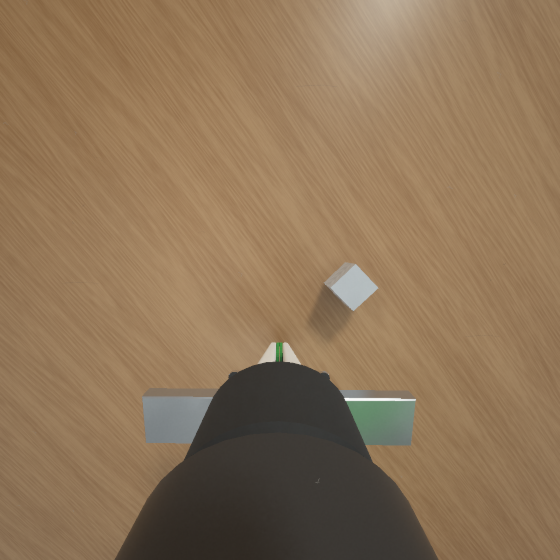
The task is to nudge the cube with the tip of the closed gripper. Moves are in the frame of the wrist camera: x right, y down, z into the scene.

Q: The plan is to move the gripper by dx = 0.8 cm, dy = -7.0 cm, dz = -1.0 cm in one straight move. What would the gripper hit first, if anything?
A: Nothing

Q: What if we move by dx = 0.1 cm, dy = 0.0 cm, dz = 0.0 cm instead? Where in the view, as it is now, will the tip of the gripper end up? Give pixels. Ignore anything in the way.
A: (280, 353)
